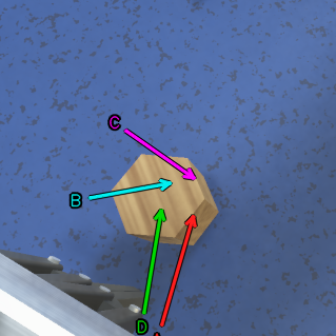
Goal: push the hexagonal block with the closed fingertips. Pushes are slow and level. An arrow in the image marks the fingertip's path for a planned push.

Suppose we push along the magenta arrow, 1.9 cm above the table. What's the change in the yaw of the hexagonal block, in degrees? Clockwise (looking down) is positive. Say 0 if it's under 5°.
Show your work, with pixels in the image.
The push goes from (125, 130) to (193, 177).
In the image, it goes mostly right.
The center of mass is at (168, 202).
The push's line passes above the center of mass.
Pushing right, above the center of mass, turns it clockwise.
Answer: 43
